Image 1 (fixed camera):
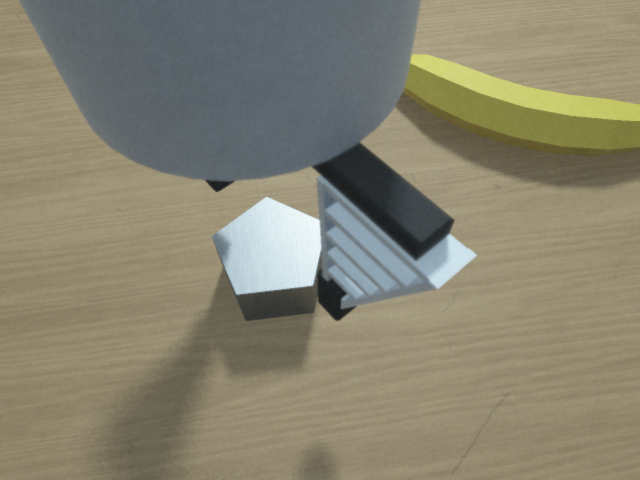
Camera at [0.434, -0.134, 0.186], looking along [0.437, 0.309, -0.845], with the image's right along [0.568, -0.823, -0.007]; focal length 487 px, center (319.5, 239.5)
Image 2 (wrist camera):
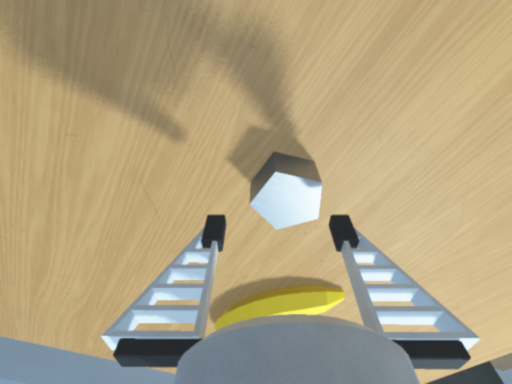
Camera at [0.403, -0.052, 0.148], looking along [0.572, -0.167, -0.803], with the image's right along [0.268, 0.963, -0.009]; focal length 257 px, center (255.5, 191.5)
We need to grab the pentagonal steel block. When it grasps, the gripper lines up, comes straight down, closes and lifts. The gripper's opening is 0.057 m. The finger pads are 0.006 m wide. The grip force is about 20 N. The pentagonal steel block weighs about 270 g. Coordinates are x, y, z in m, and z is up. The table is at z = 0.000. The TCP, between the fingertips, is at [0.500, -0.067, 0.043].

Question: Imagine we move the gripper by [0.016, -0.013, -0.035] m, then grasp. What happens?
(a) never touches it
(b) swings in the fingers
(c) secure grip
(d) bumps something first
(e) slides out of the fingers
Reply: d
